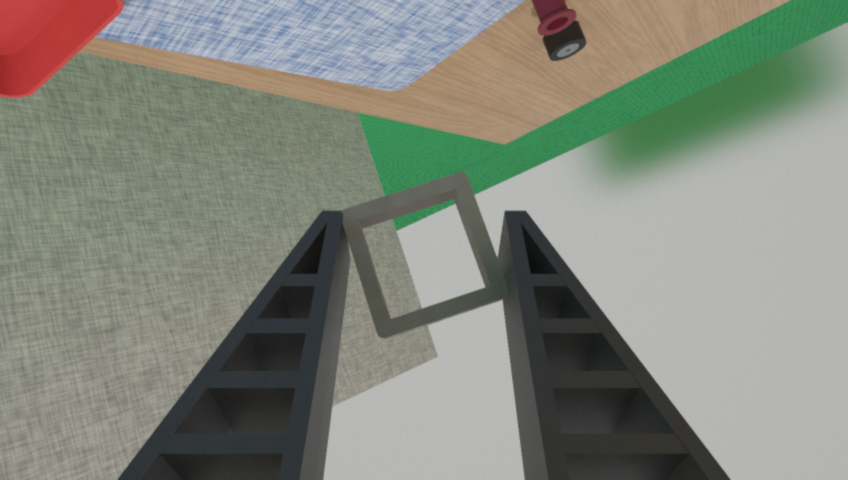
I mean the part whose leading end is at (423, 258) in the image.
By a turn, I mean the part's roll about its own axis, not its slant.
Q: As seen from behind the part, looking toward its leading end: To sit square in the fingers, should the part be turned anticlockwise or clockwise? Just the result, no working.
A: Clockwise
